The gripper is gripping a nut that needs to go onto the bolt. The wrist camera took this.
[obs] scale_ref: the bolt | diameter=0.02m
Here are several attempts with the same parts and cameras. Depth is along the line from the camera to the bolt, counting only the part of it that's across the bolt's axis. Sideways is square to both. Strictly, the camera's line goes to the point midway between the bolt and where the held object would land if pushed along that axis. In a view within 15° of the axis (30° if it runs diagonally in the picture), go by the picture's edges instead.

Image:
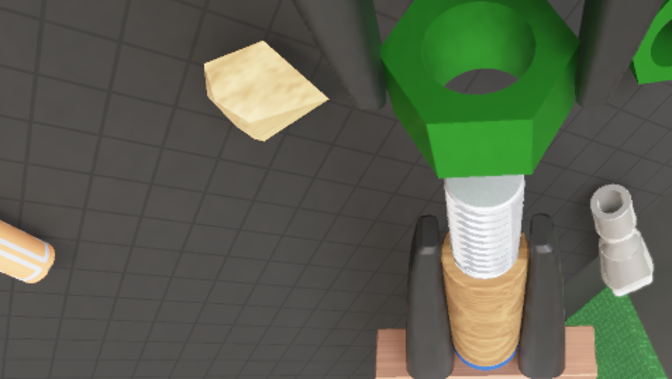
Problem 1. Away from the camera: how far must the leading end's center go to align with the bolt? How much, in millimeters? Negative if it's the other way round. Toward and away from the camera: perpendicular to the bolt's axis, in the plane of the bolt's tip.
0.2
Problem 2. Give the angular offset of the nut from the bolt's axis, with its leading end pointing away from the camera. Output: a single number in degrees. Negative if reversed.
3

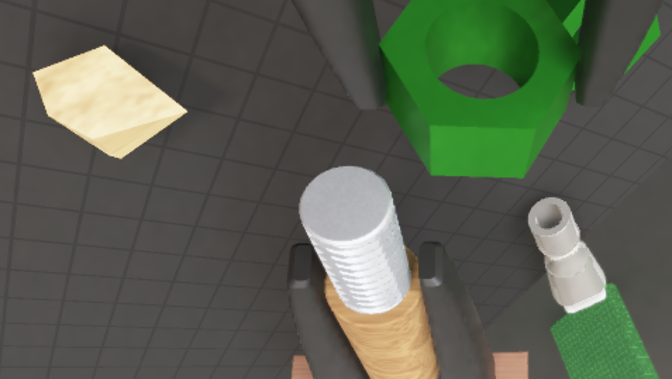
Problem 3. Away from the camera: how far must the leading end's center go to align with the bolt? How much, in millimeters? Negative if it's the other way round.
-12.9
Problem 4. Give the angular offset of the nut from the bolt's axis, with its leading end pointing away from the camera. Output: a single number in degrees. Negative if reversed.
6

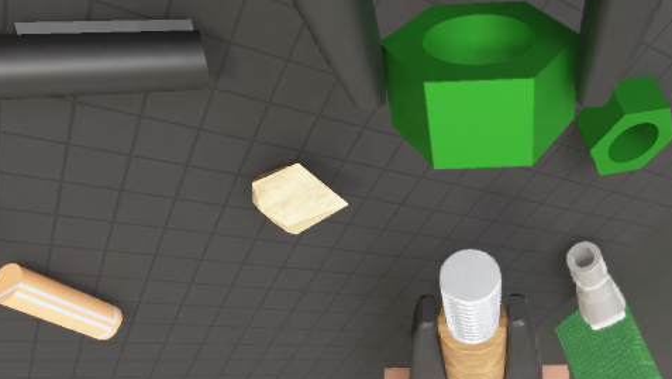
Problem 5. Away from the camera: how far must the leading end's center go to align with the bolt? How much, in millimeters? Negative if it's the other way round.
2.6
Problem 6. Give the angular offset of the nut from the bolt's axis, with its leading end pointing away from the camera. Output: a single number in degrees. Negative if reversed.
-21

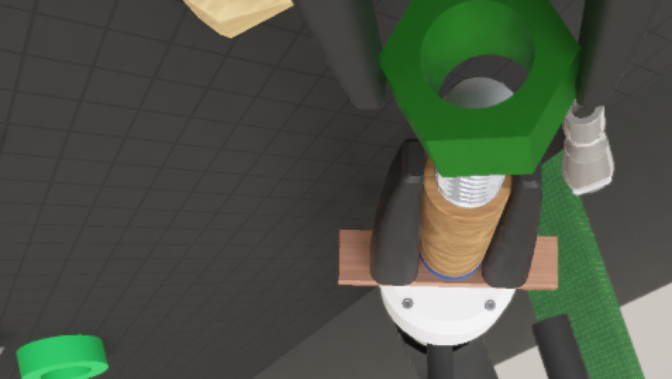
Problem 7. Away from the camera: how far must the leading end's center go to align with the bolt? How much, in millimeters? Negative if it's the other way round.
5.5
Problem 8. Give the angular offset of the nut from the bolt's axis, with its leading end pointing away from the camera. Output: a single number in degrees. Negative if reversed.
3

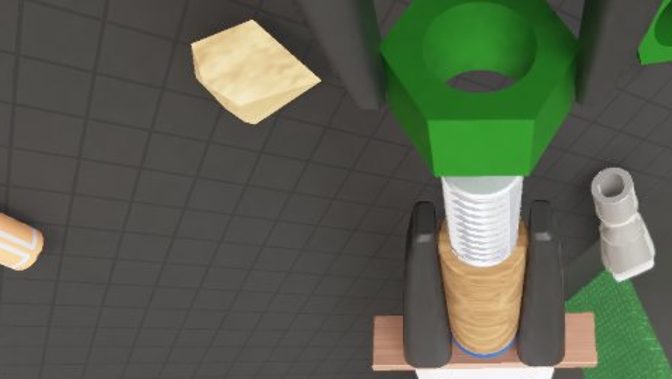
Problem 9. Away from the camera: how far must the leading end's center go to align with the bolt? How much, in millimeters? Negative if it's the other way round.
0.0
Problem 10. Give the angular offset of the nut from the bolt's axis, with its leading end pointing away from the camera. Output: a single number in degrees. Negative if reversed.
0

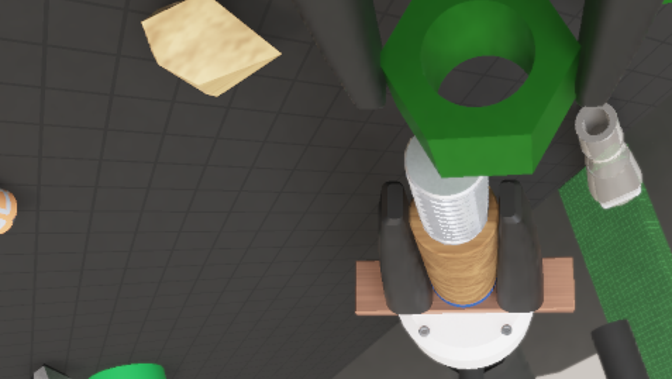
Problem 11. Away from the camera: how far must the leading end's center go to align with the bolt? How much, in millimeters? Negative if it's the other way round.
-3.9
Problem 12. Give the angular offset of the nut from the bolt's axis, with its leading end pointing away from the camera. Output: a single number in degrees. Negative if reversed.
-1

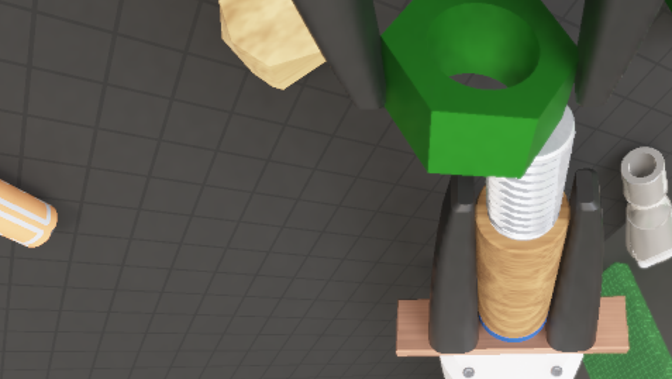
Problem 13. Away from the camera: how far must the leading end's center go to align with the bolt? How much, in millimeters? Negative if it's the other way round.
3.4
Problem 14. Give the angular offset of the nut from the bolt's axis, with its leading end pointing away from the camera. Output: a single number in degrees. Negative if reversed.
-3

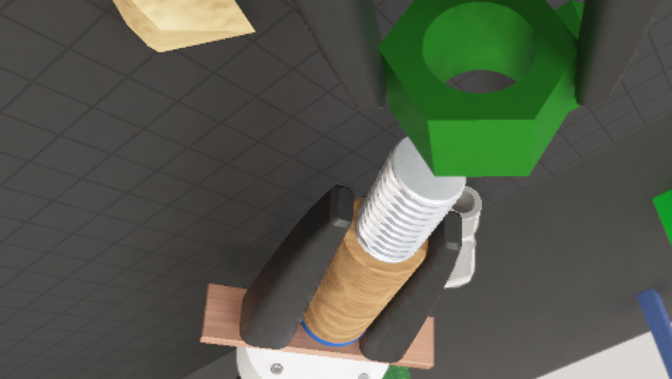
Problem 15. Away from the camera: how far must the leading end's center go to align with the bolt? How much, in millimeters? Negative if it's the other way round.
1.7
